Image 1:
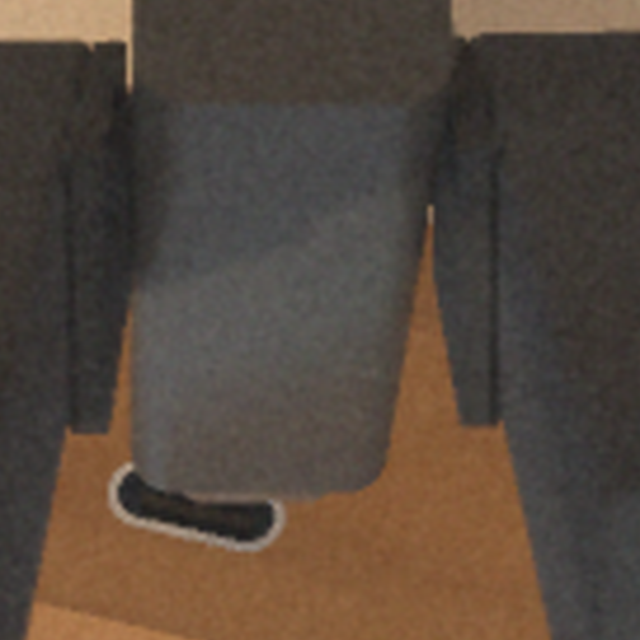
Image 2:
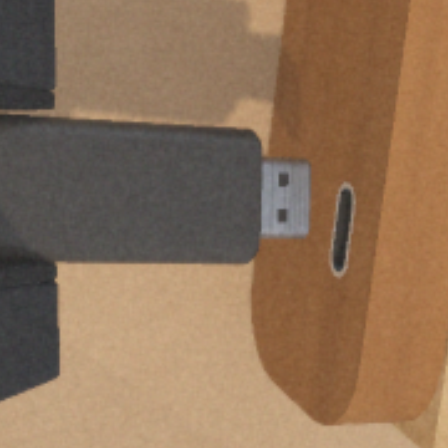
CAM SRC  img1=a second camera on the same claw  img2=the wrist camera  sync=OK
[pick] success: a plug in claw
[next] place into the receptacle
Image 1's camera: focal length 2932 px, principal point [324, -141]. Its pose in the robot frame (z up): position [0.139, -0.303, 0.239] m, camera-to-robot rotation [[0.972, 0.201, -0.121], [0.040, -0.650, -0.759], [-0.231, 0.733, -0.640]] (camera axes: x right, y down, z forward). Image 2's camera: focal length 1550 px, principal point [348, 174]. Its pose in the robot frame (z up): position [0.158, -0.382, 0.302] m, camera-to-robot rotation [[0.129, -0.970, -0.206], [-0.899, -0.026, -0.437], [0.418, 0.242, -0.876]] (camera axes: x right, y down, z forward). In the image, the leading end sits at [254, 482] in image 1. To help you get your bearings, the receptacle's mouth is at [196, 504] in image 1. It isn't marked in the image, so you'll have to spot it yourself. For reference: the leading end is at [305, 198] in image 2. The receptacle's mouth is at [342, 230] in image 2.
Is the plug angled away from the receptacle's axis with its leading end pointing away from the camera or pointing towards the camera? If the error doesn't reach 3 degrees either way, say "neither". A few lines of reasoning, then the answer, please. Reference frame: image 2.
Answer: Leading end at [305, 198]
30 mm back along its center line: [23, 188]
If it were straight, that would be at [14, 192]
The difference has a component of 7.2 px towards the camera
At about 2.64 px/mm, that's 7.2 / 2.64 = 2.7 mm
Its back end leans asin(2.7 / 30) = 5° that way, so its leading end points away from the camera
So: Away
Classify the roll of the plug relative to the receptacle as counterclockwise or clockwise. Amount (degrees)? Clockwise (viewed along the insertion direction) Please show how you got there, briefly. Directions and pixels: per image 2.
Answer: Across its leading end, its midline runs from [304, 238] to [306, 158]
Matched to the receptacle, that would run from [299, 237] to [311, 159]
So it's rolled about 15° counterclockwise
So: Counterclockwise, 15 degrees
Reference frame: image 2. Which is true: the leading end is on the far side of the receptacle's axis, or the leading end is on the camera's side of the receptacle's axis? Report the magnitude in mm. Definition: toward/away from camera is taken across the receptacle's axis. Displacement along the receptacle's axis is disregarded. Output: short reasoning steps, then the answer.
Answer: Image 2: leading end at [305, 198], receptacle at [342, 230]
Image 1: leading end at [254, 482], receptacle at [196, 504]
Let g be the gap along the axis, d the offset away from image 2's camera, and s the offset downward in image 2
s ≈ -3.2 mm
In image 2 it looks 3.8 mm out along the axis: 0.9 g + 0.43 d = 3.8
In image 1 it looks 1.2 mm out along the axis: 0.47 g + 0.88 d - 0.01 s = 1.2
Solving: g = 4.8 mm, d = -1.2 mm
So: Camera's side, 1.2 mm
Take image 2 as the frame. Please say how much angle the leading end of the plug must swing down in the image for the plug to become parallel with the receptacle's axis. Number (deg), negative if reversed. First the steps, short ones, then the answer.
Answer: Leading end at [305, 198]
30 mm back along its center line: [23, 188]
If it were straight, that would be at [14, 192]
The difference has a component of 3.4 px up in the image
At about 10.73 px/mm, that's 3.4 / 10.73 = 0.3 mm
Its back end leans asin(0.3 / 30) = 1° that way, so its leading end points down in the image
So: -1
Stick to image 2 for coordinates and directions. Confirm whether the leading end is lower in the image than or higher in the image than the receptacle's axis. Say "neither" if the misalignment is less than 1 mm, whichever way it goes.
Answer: Higher
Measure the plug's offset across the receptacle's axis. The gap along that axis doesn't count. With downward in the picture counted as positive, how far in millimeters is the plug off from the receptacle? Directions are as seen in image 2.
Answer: -3.2 mm
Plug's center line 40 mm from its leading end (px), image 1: [285, 115]
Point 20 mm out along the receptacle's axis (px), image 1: [199, 317]
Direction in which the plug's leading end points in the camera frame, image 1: [-0.05, 0.58, 0.81]
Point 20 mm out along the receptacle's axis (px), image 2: [160, 227]
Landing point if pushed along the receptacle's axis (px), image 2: [348, 199]
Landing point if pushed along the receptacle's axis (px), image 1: [252, 524]
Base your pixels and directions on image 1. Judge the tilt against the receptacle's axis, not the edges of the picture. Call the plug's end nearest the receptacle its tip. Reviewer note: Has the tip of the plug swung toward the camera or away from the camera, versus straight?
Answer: The tip has swung 5° away from the camera.
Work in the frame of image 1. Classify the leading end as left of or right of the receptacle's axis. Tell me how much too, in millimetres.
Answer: Right, 3.2 mm
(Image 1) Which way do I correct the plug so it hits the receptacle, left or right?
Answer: left
